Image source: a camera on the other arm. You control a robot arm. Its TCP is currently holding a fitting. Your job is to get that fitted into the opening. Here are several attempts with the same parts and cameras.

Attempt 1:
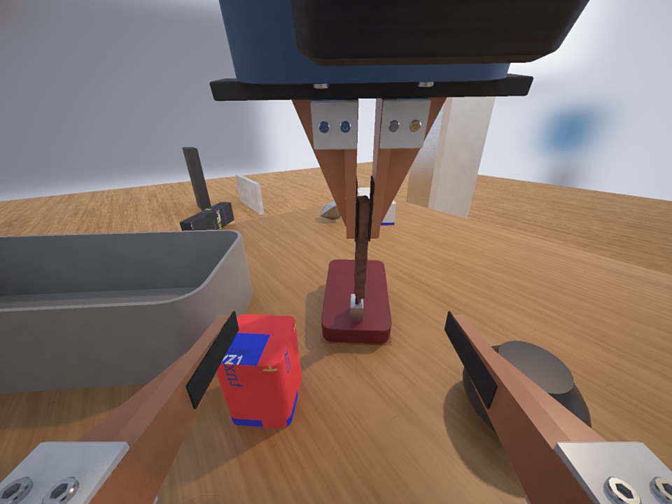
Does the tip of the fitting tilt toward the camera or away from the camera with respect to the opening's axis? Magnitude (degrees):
0°

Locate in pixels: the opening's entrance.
[356, 300]

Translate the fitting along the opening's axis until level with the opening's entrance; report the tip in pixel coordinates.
[359, 300]

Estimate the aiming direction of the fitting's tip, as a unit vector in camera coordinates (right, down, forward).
[0.01, 0.78, 0.62]

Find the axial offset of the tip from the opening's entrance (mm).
0.1 mm

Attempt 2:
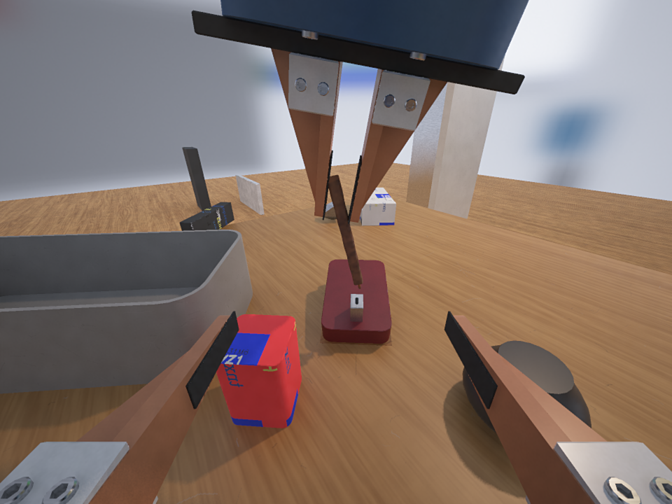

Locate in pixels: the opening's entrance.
[356, 300]

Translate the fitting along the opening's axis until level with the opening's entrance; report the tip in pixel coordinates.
[359, 297]

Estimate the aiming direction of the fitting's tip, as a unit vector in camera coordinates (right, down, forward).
[0.21, 0.77, 0.60]

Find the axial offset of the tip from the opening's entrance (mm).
11.3 mm
